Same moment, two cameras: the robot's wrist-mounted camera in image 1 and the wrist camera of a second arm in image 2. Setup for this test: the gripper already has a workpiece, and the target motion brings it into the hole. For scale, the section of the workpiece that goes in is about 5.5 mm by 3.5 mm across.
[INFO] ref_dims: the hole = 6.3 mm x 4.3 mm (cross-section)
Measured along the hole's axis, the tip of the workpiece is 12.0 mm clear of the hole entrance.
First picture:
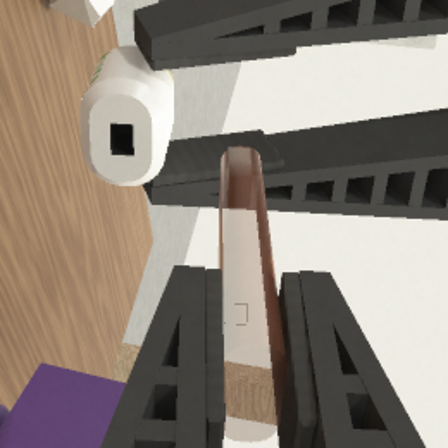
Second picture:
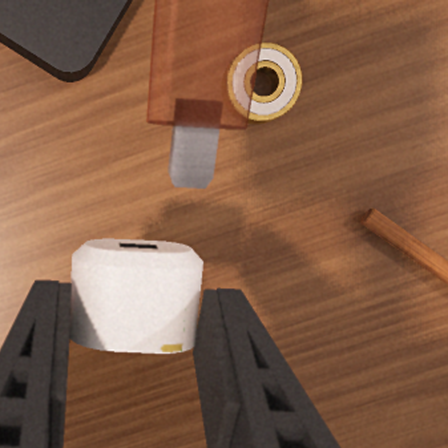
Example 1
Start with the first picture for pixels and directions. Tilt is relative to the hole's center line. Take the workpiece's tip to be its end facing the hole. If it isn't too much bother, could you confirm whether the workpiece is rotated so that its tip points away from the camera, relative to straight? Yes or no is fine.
Yes
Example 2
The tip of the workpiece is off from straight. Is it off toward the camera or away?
away
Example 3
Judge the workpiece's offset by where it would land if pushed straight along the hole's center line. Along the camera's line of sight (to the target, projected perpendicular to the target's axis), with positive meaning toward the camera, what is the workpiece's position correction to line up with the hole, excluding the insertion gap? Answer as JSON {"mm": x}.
{"mm": -8.1}
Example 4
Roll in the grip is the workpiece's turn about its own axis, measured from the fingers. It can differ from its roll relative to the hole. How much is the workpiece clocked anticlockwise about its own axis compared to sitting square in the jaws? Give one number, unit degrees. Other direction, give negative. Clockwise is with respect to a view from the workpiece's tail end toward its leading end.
+0.9
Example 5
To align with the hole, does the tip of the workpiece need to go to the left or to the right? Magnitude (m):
0.0201 m left
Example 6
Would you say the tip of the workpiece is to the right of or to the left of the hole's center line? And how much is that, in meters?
0.0201 m right
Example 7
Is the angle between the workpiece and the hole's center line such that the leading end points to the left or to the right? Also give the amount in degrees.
4.7° left
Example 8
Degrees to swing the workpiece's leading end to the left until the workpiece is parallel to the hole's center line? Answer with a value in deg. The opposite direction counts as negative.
-4.7
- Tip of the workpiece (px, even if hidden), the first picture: (237, 158)
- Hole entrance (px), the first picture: (122, 139)
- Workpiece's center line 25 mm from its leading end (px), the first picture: (242, 242)
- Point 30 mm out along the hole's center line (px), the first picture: (92, 232)
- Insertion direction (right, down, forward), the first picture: [0.14, -0.64, 0.75]
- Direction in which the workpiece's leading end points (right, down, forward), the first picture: [0.06, -0.63, 0.77]
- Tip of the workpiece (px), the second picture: (188, 186)
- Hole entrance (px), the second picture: (138, 245)
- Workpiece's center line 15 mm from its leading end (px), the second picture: (203, 65)
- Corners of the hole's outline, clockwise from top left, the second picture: (118, 242), (155, 244), (158, 249), (119, 247)
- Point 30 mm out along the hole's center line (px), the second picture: (152, 52)
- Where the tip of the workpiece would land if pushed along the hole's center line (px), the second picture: (180, 275)
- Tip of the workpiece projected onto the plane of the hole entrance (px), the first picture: (242, 124)
